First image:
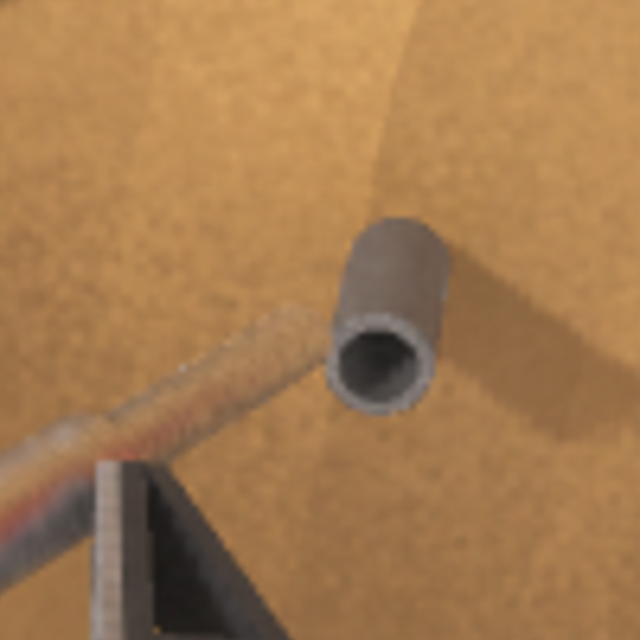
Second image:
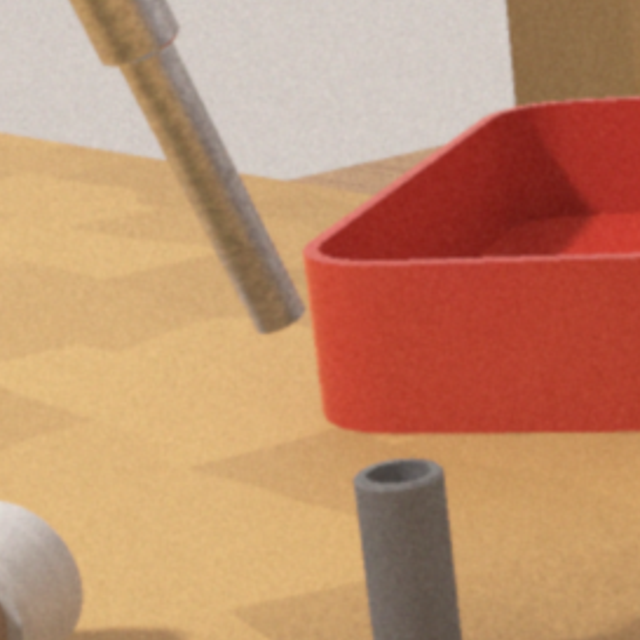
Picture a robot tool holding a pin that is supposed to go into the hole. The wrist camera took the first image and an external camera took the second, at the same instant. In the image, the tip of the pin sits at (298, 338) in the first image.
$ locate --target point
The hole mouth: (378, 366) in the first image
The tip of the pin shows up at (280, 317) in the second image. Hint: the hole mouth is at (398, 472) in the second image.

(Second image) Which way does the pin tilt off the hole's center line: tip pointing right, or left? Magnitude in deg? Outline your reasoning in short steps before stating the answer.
Tip at (280, 317)
30 mm back along its center line: (165, 92)
If it were straight, that would be at (245, 58)
The difference has a component of 81.9 px left
At about 9.17 px/mm, that's 81.9 / 9.17 = 8.9 mm
Its back end leans asin(8.9 / 30) = 17° that way, so its tip points right
Answer: right, 17°
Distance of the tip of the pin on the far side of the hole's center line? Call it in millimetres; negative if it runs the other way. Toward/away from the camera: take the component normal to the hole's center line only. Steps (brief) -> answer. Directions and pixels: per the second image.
The second image: tip at (280, 317), hole at (398, 472)
The first image: tip at (298, 338), hole at (378, 366)
Let g be the gap along the axis, d the offset away from the second image's camera, and s the offset to the right in the second image
s ≈ -11.5 mm
In the second image it looks 19.4 mm out along the axis: 0.95 g + 0.32 d + 0.01 s = 19.4
In the first image it looks -1.2 mm out along the axis: 0.4 g - 0.75 d + 0.52 s = -1.2
Solving: g = 19.2 mm, d = 3.9 mm
Answer: +3.9
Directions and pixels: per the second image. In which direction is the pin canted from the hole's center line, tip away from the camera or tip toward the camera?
away
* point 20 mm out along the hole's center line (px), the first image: (360, 452)
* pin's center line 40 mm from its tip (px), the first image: (62, 484)
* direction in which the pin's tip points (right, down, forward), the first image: [0.60, -0.32, 0.73]
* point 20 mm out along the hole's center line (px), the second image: (379, 308)
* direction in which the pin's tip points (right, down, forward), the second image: [0.35, 0.78, 0.51]
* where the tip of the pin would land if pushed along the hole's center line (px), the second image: (300, 474)
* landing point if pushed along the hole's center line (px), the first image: (320, 262)
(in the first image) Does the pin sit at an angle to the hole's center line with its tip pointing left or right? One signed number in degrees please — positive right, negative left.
+21
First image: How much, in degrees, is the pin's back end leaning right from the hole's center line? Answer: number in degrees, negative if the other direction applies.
-21
